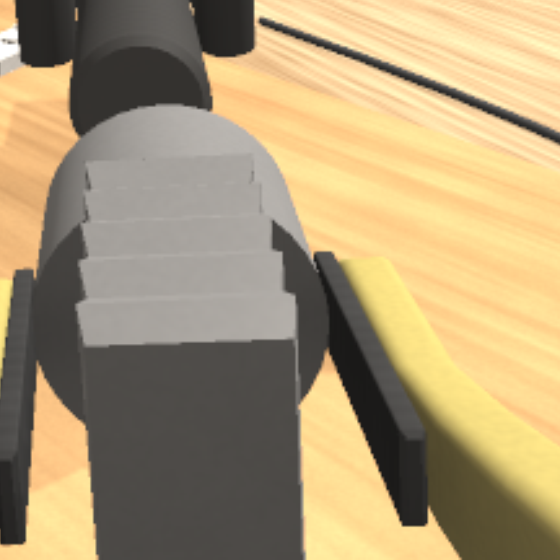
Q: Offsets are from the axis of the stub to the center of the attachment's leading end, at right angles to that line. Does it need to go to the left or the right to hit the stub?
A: left
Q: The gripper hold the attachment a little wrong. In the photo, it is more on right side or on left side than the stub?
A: Right side
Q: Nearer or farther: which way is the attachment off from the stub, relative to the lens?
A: Farther
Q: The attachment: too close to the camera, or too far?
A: Too far
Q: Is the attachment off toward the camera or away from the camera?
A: away from the camera
